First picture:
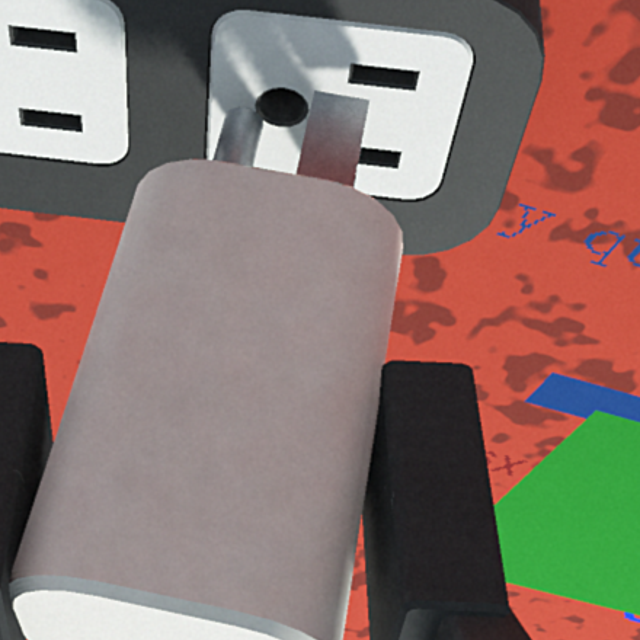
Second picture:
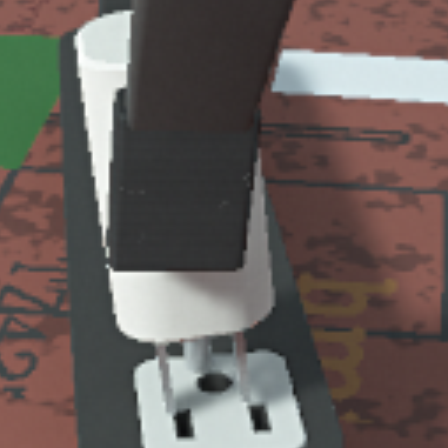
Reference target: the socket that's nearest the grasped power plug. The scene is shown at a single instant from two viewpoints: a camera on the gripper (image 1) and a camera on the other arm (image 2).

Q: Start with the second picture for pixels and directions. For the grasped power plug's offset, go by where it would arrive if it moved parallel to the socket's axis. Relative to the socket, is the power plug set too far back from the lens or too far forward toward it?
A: Too far back from the lens, 4 mm.
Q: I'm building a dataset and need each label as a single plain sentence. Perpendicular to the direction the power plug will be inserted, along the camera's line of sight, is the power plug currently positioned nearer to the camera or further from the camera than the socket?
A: It is positioned further from the camera.
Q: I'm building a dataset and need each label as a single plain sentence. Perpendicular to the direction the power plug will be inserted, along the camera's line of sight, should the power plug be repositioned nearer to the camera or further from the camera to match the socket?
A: It should be repositioned nearer to the camera.
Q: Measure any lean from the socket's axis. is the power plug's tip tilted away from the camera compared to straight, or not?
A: no
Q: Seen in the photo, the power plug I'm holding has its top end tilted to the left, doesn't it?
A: Yes
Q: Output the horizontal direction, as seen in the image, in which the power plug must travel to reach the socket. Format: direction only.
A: right
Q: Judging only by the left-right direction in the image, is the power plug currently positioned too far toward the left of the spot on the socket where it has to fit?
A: Yes
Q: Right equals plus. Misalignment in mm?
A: -2 mm
